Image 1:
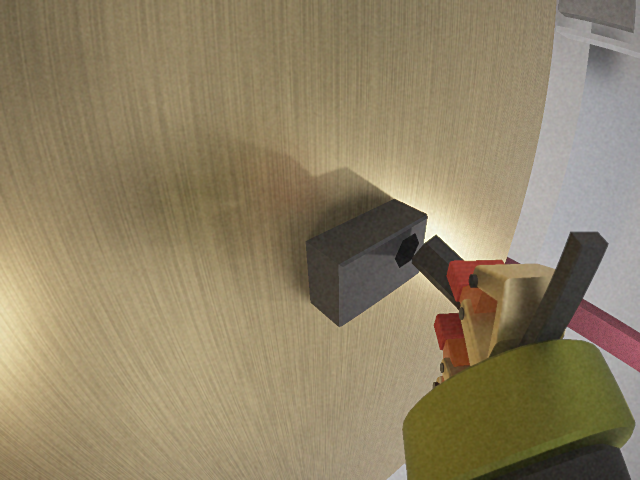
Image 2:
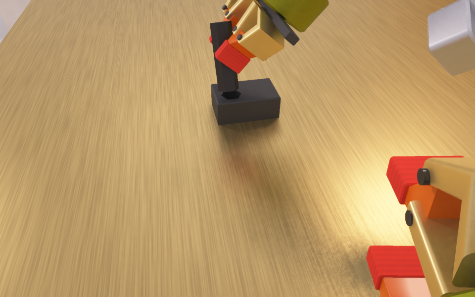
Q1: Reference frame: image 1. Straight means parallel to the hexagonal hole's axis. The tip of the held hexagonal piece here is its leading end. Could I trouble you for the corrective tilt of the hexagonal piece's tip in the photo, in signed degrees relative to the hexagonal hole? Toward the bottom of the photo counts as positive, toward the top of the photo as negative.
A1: +14°
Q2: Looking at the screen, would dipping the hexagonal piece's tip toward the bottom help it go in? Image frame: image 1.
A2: Yes
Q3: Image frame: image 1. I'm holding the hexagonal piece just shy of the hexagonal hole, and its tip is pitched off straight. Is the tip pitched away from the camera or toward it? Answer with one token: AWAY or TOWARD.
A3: TOWARD
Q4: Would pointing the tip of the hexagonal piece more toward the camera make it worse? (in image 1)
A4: Yes
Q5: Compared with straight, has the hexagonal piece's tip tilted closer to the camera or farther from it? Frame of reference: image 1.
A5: Closer to the camera.
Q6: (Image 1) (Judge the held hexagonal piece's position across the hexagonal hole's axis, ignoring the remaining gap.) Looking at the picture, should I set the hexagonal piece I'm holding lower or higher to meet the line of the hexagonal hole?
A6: lower
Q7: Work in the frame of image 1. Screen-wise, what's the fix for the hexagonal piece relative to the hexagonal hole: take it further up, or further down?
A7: Take it further down on the screen.
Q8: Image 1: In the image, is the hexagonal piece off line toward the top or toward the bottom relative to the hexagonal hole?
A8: Toward the top
